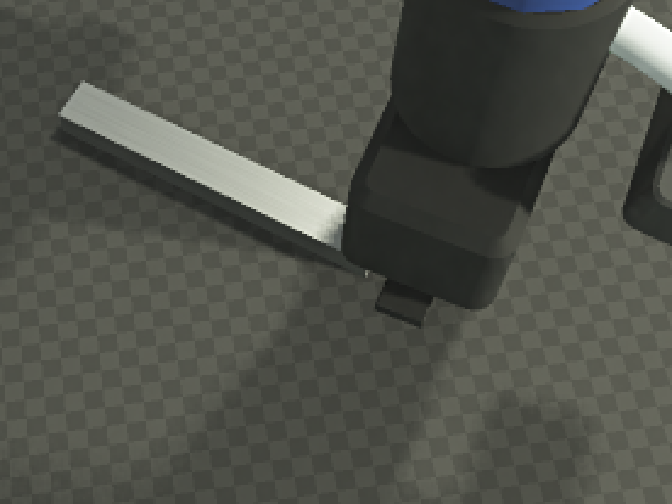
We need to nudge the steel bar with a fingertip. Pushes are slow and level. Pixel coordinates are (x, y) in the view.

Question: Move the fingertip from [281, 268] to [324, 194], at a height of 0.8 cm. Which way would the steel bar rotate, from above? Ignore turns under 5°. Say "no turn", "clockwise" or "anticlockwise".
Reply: anticlockwise
